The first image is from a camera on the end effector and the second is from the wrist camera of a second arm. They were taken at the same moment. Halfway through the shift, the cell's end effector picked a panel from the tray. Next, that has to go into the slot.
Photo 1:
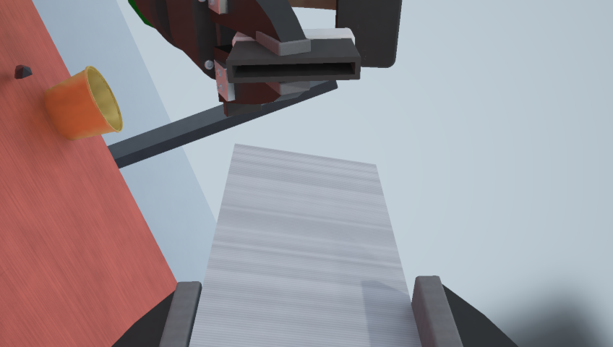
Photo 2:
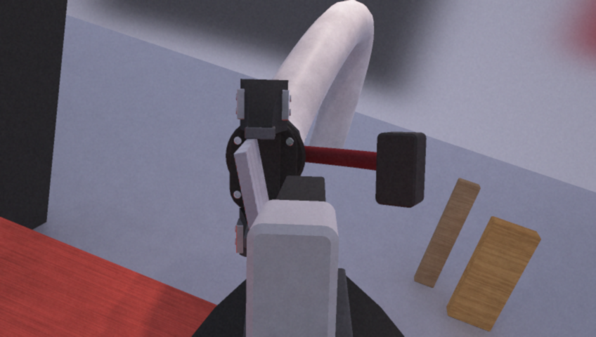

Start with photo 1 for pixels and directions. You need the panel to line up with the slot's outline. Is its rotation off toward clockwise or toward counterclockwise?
It's off toward clockwise.

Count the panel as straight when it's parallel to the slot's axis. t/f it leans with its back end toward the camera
false

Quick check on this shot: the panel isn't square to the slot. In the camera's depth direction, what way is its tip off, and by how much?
Toward the camera, 6°

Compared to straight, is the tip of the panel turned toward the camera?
Yes

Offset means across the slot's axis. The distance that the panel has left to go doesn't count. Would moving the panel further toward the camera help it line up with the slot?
Yes

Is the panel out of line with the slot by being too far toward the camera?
No

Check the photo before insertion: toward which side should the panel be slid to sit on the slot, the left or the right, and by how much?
The left, 3 mm

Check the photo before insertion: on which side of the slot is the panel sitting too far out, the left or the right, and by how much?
The right, 3 mm

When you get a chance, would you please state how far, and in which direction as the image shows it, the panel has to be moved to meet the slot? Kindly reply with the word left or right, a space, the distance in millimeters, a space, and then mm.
left 3 mm

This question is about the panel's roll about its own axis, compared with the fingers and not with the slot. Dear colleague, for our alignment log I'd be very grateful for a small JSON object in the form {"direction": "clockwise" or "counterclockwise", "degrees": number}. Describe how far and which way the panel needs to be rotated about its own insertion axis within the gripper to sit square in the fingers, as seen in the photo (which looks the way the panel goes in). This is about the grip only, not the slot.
{"direction": "counterclockwise", "degrees": 12}
